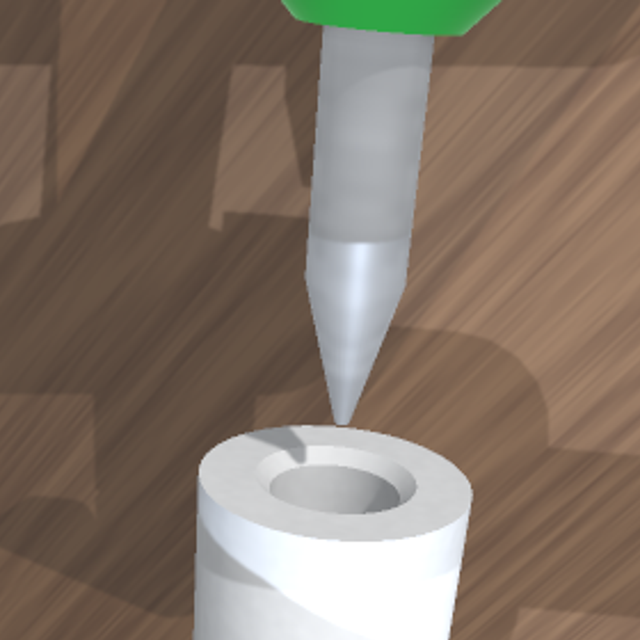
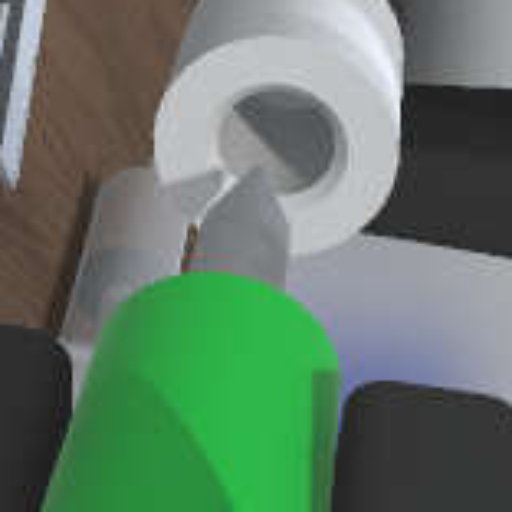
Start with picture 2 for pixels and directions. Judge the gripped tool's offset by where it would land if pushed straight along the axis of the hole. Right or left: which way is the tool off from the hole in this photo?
It's off to the left.

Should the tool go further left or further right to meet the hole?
right
